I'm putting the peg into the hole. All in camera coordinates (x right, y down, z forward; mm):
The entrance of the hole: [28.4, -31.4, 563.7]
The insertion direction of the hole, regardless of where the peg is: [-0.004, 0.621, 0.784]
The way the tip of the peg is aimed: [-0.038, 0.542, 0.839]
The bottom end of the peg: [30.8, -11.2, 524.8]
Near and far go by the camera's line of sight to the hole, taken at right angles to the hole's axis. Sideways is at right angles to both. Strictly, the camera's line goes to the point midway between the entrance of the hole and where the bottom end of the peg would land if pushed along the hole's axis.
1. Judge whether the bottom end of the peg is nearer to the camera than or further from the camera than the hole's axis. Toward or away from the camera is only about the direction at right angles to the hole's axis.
nearer
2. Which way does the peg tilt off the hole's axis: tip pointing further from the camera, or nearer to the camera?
further
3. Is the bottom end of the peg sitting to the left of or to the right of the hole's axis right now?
right
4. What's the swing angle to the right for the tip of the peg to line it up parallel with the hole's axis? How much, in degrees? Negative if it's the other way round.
2.4
